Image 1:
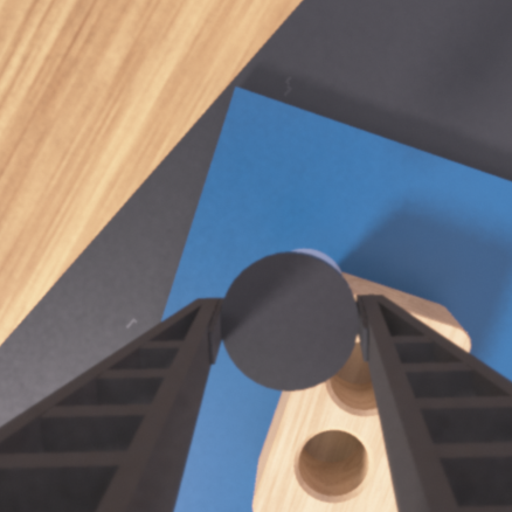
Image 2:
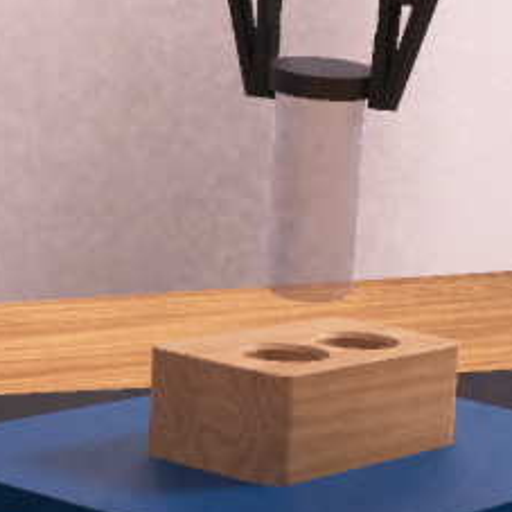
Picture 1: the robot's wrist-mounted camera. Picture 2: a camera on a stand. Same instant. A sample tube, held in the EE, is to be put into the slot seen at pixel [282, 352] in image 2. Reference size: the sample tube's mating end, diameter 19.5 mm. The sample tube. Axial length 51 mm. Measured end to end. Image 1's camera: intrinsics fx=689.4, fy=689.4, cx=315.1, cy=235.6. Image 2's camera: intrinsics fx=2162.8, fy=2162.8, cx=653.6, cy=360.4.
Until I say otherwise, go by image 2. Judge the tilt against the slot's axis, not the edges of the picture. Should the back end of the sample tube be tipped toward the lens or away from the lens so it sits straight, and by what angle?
Away from the lens, 7°

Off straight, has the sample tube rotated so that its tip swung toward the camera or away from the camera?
Away from the camera

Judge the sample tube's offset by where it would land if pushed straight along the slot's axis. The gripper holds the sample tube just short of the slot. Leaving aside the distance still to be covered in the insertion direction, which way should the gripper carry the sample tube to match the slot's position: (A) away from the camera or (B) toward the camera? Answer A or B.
A

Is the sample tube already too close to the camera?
Yes

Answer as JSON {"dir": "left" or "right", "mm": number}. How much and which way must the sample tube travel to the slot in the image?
{"dir": "left", "mm": 4.9}

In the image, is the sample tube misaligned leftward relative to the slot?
No
